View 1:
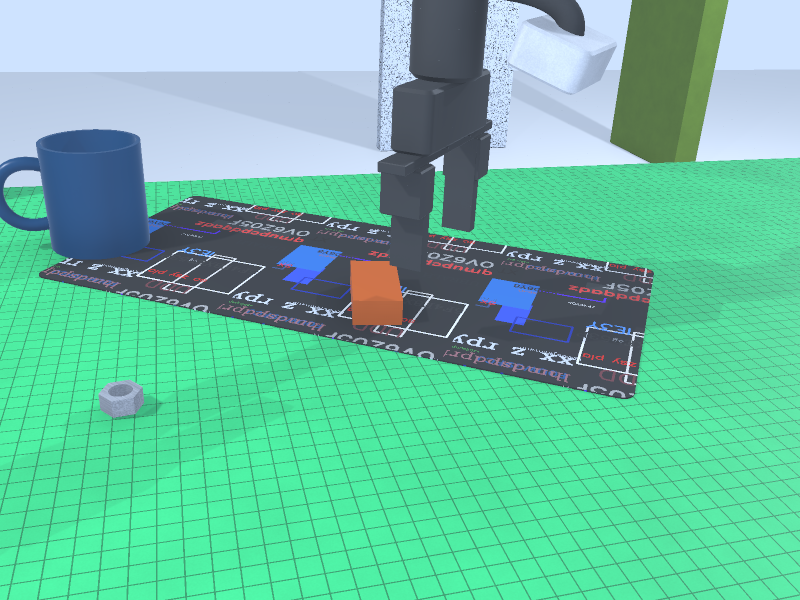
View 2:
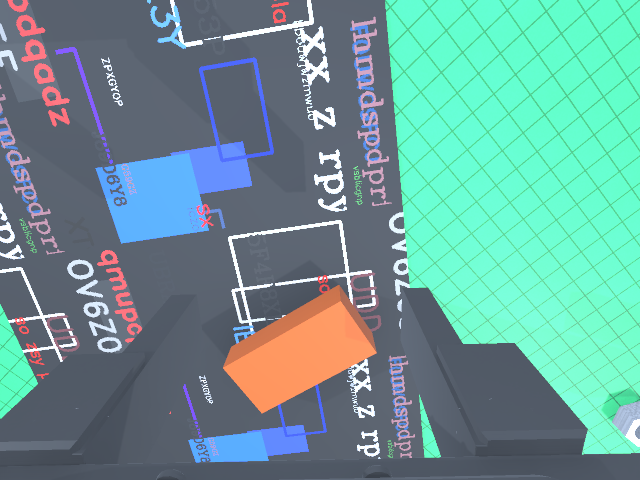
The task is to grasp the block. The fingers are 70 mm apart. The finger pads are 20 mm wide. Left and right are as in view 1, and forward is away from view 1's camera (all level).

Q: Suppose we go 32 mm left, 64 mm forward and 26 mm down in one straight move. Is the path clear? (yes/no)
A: yes
